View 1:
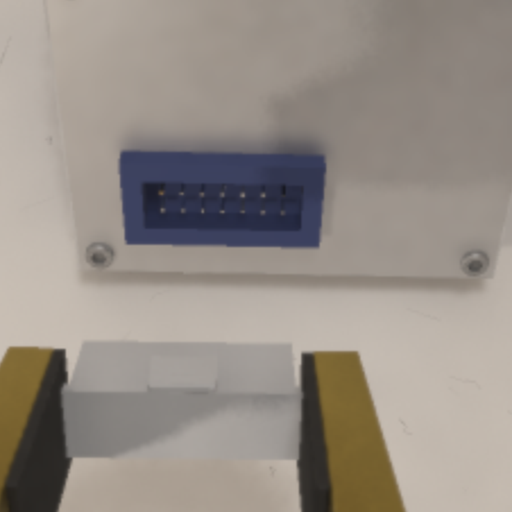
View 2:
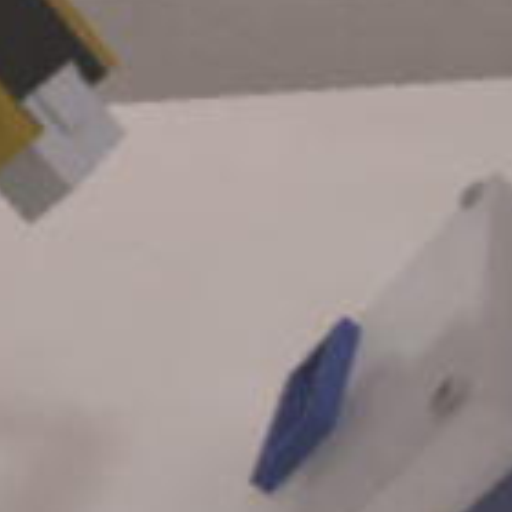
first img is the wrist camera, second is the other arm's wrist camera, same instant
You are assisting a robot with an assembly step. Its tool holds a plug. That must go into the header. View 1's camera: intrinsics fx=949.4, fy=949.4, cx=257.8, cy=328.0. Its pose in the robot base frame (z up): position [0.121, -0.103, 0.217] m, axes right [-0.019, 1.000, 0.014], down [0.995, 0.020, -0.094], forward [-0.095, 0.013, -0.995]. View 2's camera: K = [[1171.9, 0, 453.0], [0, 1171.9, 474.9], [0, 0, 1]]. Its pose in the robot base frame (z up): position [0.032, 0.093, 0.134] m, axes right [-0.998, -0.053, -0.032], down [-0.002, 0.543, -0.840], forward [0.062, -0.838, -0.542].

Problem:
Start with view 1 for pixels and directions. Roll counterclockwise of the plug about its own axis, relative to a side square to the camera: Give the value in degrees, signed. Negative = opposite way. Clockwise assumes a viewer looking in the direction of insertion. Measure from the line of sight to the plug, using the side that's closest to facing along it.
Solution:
6
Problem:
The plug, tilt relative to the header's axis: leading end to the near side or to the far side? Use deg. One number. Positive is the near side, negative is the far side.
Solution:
-14
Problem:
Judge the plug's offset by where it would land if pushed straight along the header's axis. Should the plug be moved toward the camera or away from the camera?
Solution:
away from the camera
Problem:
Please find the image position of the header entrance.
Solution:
(222, 207)
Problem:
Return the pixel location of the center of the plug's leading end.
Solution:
(188, 371)
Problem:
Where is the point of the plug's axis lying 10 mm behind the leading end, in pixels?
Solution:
(184, 405)
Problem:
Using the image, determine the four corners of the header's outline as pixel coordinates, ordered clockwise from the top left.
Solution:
(141, 182), (303, 185), (300, 231), (144, 228)
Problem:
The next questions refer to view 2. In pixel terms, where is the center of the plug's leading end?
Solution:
(81, 176)
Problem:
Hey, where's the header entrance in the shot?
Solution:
(299, 393)
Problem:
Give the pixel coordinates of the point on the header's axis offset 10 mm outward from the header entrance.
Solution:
(258, 362)
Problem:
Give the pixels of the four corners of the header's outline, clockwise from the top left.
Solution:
(328, 337), (303, 416), (266, 455), (295, 373)
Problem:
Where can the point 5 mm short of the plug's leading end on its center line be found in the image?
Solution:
(61, 154)
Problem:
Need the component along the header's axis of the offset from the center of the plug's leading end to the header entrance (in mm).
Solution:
55.8
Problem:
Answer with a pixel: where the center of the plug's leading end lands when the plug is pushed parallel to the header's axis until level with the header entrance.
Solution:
(322, 362)
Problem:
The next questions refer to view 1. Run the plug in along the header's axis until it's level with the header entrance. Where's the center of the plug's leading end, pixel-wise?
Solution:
(204, 179)
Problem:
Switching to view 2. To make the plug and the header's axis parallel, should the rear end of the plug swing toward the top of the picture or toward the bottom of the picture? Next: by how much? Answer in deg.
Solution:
12° down
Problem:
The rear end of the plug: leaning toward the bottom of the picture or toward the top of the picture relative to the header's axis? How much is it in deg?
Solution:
12° up
